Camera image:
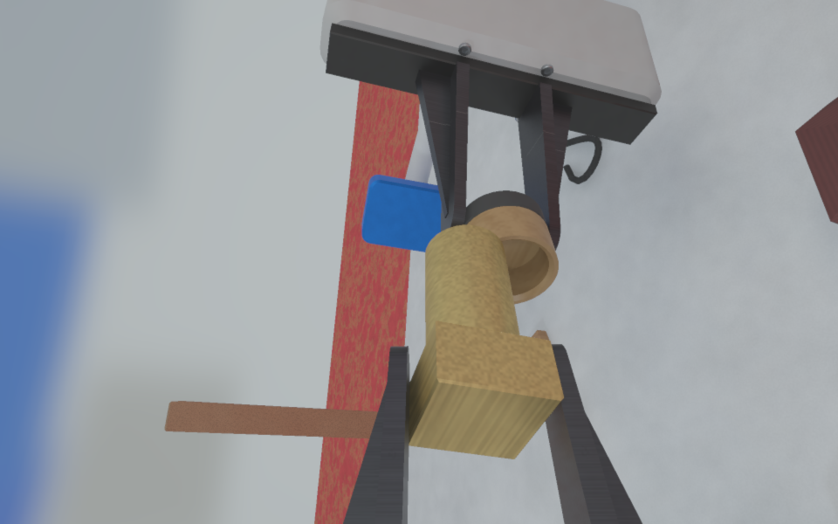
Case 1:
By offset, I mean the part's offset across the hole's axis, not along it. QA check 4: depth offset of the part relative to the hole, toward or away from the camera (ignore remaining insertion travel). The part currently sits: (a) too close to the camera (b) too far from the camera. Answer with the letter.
a
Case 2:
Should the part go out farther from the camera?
Yes
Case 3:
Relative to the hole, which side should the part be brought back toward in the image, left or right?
Right
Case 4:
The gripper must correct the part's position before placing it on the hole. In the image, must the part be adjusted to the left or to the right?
To the right
